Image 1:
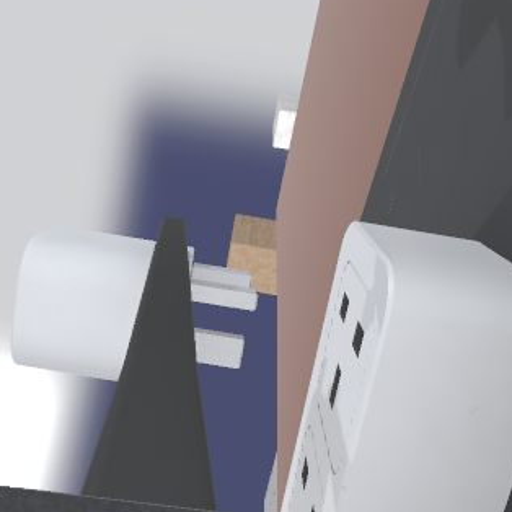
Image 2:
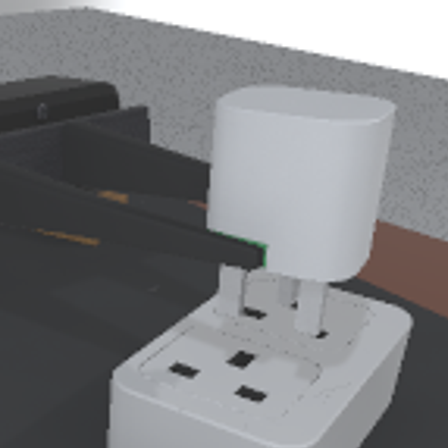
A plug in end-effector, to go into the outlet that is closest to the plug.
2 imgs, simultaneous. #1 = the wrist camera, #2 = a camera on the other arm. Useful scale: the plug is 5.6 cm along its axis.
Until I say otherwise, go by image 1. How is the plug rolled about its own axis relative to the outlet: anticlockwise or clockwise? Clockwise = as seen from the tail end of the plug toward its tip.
Anticlockwise
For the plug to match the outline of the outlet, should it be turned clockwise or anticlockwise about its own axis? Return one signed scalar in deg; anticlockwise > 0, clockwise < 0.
-5
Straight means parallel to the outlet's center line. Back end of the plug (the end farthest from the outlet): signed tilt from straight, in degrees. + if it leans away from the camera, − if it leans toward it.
-2°
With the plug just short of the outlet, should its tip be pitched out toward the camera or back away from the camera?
Out toward the camera
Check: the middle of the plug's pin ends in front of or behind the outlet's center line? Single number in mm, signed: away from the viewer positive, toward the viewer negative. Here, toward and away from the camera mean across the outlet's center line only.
10.8
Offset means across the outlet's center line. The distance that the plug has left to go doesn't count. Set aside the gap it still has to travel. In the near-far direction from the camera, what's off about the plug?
It's too far from the camera.
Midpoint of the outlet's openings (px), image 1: (341, 358)
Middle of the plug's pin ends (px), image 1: (247, 325)
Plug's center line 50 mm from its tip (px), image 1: (57, 294)
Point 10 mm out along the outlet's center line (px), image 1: (300, 351)
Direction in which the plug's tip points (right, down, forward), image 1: [0.99, 0.16, -0.02]
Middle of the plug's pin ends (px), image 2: (279, 310)
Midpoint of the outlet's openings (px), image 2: (231, 369)
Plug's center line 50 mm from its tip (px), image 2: (302, 125)
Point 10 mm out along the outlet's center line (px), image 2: (235, 339)
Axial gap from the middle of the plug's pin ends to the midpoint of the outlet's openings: 23.1 mm
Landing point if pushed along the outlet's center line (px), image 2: (266, 381)
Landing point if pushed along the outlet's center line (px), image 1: (335, 340)
